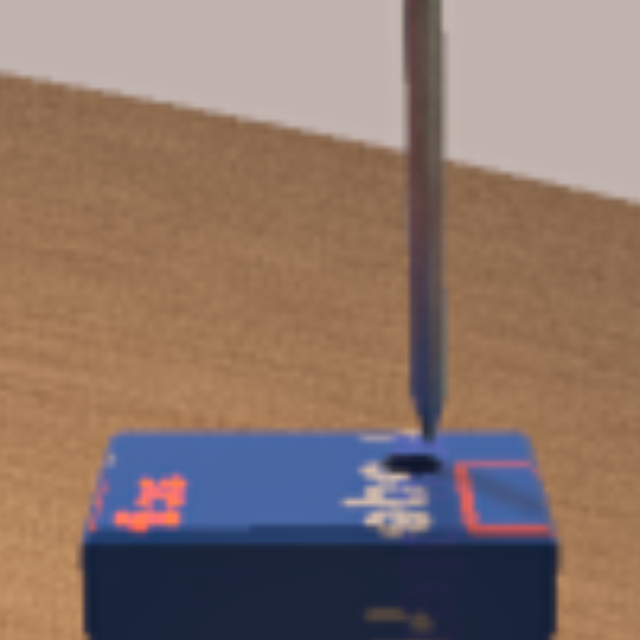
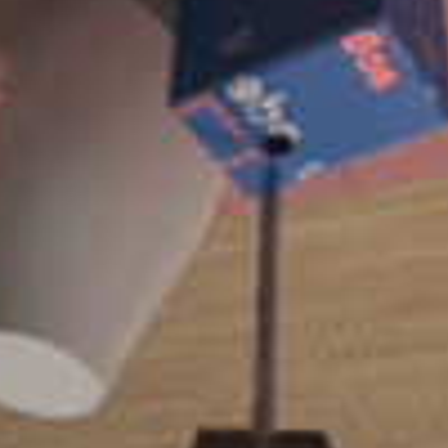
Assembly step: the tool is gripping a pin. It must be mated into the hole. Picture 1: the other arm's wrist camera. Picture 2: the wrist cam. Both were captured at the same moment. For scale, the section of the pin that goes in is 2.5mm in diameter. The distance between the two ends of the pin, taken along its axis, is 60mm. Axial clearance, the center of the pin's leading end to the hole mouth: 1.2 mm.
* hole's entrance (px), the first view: (412, 464)
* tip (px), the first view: (429, 445)
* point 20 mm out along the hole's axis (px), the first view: (416, 184)
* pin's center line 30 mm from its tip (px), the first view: (423, 22)
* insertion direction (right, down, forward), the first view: [0.00, 0.89, 0.45]
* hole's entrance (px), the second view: (277, 145)
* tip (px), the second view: (271, 157)
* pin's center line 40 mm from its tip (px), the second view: (263, 396)
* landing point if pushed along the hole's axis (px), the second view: (271, 151)
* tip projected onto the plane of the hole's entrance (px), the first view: (429, 461)
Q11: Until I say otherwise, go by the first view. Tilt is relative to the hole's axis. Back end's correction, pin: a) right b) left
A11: a
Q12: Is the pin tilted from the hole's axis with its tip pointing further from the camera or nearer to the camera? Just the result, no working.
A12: further
